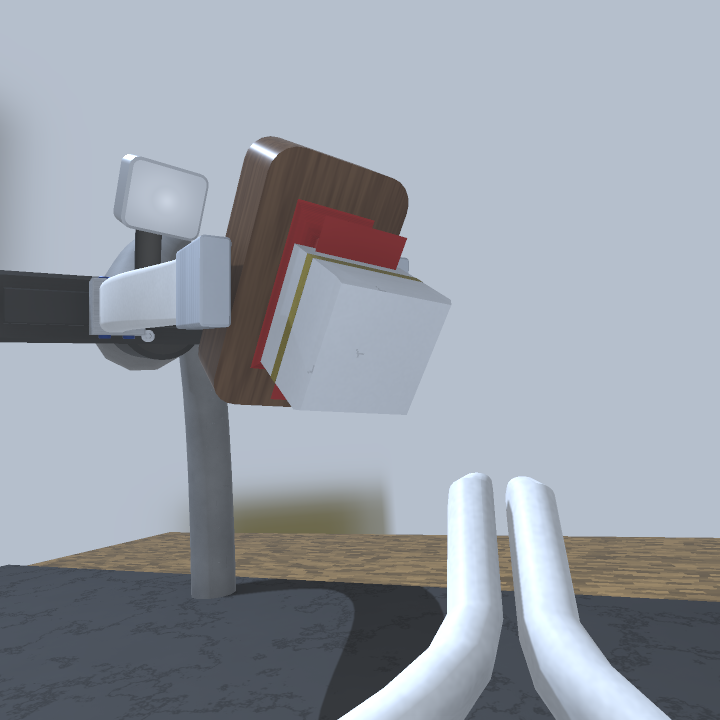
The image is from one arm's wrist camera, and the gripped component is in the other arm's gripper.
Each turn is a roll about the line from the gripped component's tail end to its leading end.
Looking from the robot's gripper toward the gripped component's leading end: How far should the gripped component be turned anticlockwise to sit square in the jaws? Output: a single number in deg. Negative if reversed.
-6.1

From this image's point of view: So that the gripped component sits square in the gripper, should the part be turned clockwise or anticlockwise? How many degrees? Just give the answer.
6.1° anticlockwise

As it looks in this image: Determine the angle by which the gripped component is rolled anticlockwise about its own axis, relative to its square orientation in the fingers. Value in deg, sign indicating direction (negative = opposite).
-6.1
